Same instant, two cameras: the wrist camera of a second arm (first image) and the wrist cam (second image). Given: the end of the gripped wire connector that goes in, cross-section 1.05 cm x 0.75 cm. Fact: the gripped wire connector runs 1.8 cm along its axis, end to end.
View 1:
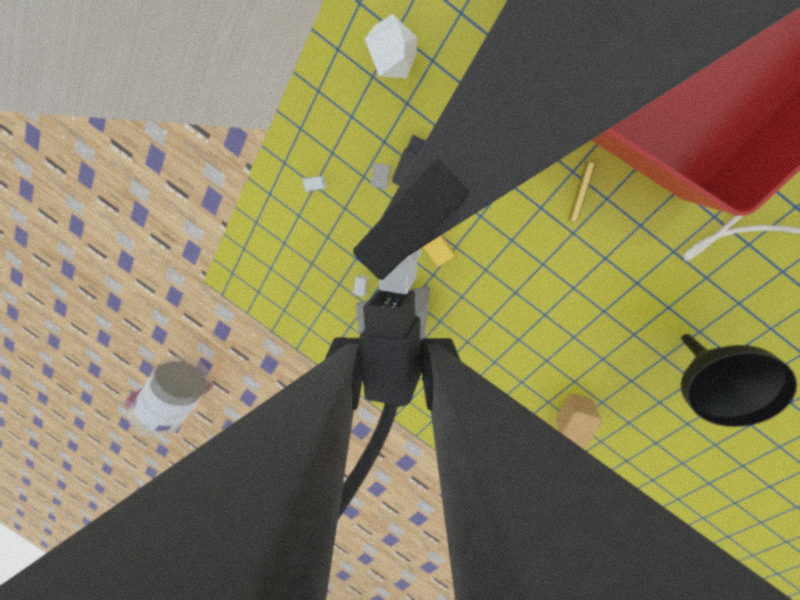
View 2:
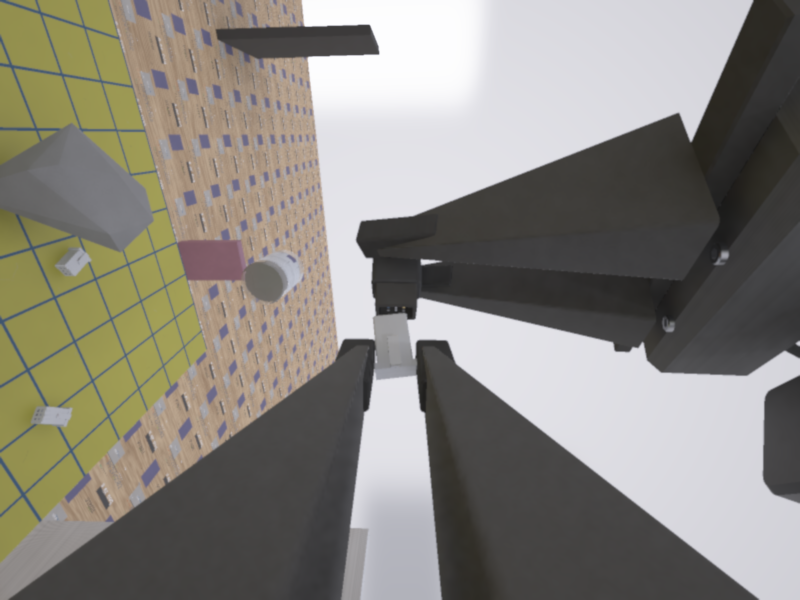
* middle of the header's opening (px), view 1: (390, 297)
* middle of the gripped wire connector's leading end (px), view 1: (398, 283)
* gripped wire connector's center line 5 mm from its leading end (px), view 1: (398, 266)
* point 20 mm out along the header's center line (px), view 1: (387, 222)
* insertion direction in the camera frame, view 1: [0.02, 0.92, 0.40]
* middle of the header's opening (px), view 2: (395, 312)
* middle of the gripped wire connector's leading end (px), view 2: (389, 320)
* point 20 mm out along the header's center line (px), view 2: (395, 372)
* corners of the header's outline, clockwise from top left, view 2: (378, 306), (413, 307), (412, 318), (379, 318)
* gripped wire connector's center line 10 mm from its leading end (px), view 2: (393, 348)
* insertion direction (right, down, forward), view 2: [0.01, -0.87, 0.49]
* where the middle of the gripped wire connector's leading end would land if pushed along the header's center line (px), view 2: (389, 310)
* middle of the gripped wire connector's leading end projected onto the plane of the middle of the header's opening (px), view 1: (398, 295)

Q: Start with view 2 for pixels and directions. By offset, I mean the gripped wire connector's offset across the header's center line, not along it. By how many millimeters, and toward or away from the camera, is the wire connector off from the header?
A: 1.8 mm toward the camera.

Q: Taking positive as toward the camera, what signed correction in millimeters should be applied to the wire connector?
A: -1.8 mm

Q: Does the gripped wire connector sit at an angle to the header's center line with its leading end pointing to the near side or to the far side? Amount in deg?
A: 5 deg to the far side

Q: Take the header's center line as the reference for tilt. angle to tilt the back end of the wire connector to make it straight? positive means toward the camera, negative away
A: -5°

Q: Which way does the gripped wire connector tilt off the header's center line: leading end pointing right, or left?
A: left

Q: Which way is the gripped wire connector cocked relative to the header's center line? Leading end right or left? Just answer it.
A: left

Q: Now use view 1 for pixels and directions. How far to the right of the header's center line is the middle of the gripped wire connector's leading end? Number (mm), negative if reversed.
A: 2.3
